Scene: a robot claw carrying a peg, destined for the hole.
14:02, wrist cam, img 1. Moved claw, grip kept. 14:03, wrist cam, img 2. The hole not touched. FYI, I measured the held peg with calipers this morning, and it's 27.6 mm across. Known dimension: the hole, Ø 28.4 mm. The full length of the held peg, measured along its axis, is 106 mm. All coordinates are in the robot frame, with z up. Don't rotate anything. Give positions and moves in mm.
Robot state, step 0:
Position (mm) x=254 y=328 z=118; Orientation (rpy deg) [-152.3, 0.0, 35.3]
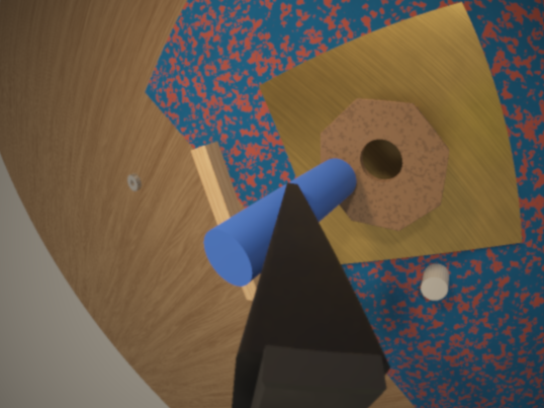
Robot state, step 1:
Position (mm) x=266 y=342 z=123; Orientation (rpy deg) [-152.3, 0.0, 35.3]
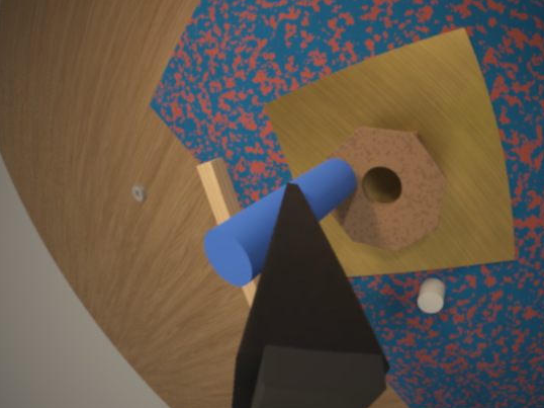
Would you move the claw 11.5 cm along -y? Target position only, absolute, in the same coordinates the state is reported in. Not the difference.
x=266 y=227 z=123
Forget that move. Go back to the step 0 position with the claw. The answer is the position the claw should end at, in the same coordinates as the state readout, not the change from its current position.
x=254 y=328 z=118
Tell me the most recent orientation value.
[-152.3, 0.0, 35.3]
